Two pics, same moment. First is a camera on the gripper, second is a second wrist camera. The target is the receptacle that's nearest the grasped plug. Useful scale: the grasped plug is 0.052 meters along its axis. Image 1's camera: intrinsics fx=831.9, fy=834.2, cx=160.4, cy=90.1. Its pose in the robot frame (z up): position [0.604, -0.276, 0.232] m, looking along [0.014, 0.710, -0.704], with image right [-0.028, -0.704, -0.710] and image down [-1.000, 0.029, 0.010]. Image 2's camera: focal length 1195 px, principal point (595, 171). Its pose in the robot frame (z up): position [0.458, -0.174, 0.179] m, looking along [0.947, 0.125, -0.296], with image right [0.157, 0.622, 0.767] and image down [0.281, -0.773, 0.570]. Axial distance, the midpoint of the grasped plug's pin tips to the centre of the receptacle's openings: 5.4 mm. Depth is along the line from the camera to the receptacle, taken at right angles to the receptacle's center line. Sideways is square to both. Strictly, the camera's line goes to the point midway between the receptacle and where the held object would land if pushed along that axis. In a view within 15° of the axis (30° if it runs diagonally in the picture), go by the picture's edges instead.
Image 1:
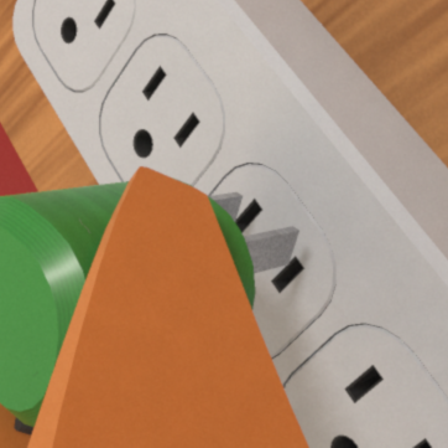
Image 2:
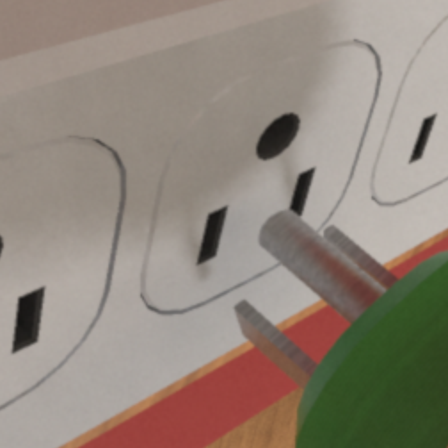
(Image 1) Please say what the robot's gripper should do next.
Turn the grasped plug 24° clockwise, as seen from its tail end. Shift the grasped plug 1 mm toward the bottom of the picture and 6 mm to the far side. Then guide it straight in.
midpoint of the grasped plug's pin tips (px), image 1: (255, 253)
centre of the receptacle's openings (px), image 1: (250, 262)
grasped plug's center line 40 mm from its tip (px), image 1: (71, 296)
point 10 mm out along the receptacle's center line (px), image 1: (214, 271)
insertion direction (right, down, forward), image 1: [0.71, -0.01, 0.70]
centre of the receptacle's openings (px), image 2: (267, 179)
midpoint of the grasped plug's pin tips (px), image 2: (280, 254)
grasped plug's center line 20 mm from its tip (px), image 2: (414, 369)
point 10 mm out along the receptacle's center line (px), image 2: (332, 234)
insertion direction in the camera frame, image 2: [-0.77, -0.57, 0.30]
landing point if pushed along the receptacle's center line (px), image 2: (246, 225)
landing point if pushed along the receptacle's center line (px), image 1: (274, 249)
